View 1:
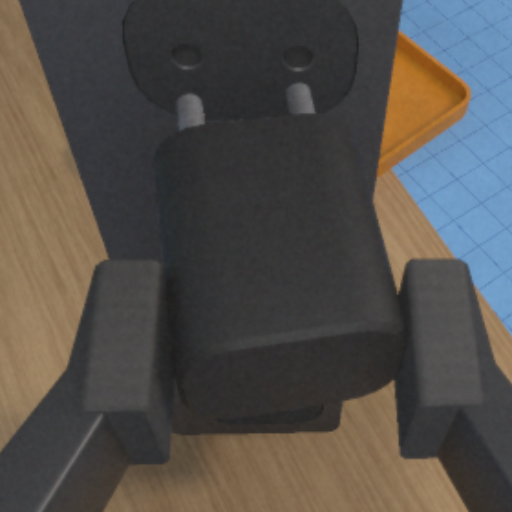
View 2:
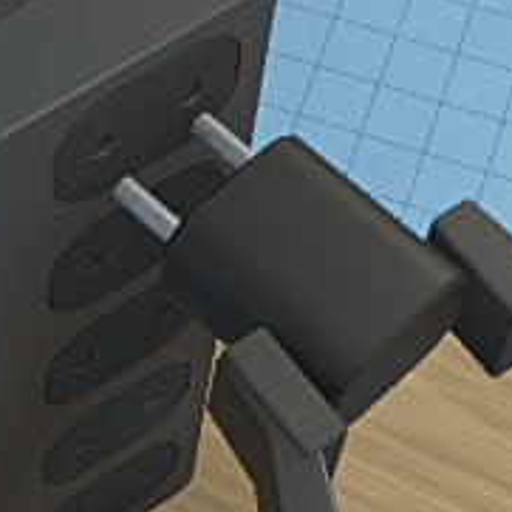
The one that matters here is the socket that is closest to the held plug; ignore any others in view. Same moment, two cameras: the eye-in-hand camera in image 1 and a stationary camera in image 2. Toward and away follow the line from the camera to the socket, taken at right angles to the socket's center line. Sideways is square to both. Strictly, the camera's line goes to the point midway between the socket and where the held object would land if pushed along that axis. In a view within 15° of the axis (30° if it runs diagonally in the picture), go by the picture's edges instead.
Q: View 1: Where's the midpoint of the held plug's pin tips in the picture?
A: (243,95)
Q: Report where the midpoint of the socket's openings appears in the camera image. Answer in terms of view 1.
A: (242,57)
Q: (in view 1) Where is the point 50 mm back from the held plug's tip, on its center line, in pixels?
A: (290,348)
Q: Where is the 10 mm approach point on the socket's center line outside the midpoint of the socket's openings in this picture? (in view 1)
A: (241,101)
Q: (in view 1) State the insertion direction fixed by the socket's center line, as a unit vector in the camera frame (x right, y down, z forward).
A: [-0.04, -0.86, 0.51]
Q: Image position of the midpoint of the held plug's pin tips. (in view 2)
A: (159,153)
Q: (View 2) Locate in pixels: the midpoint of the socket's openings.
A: (147,120)
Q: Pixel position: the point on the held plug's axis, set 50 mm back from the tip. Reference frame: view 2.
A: (378,339)
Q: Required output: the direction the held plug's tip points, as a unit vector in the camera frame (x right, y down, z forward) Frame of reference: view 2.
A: [-0.68, -0.62, 0.39]
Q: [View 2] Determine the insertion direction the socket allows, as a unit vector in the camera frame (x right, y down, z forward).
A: [-0.56, -0.71, 0.43]
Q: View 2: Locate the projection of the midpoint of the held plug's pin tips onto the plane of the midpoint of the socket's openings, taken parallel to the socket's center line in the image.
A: (145,137)
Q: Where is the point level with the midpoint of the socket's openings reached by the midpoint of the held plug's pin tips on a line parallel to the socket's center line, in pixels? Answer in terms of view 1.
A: (243,79)
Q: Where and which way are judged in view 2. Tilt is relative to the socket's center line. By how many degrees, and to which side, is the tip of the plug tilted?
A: 8° to the left
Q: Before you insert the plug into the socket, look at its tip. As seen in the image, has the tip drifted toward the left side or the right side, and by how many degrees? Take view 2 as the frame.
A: The left side, 8 degrees
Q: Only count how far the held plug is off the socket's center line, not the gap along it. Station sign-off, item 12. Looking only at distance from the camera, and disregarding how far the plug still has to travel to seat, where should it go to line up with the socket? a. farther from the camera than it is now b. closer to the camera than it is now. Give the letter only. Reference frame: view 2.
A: b
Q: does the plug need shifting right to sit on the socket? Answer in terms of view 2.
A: yes
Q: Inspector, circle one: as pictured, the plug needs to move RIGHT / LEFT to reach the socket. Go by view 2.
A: Right
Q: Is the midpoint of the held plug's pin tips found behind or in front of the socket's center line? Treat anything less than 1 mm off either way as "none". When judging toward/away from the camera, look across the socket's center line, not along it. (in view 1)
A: Behind
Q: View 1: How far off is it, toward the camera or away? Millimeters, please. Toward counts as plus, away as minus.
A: -5.0 mm
